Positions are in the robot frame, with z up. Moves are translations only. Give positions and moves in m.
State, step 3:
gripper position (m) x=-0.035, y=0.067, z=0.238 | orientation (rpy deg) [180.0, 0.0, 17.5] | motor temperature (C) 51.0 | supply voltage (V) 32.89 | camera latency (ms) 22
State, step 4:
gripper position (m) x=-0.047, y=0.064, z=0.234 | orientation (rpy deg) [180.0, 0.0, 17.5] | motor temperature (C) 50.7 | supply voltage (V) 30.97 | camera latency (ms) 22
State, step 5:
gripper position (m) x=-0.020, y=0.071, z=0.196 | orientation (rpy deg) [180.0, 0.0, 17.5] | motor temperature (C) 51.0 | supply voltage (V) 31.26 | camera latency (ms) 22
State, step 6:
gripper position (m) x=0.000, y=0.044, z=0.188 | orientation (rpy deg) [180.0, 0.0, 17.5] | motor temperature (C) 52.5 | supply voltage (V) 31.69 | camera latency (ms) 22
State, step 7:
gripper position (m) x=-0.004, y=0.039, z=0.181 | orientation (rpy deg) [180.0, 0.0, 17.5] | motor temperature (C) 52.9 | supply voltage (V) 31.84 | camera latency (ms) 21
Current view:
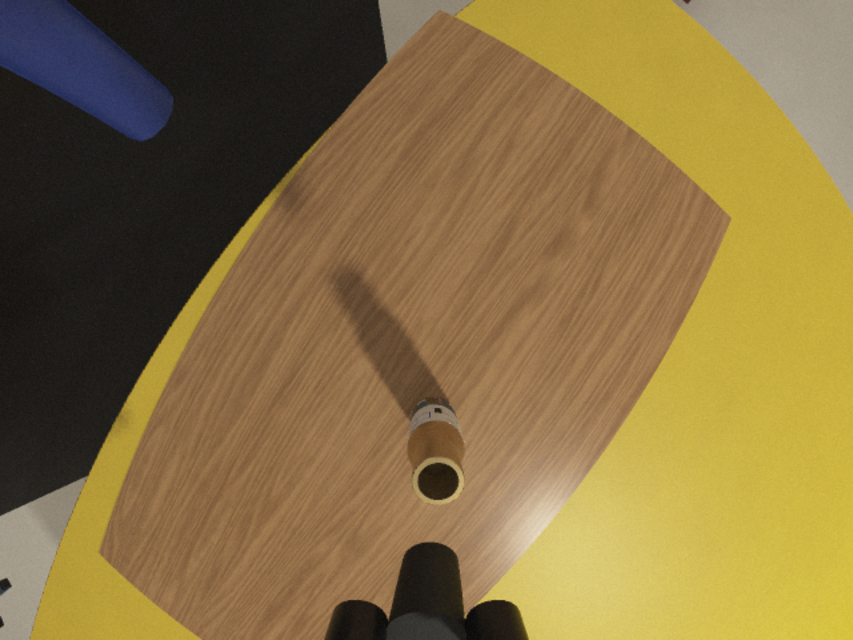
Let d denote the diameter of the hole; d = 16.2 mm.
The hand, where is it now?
x=-0.004, y=0.039, z=0.181
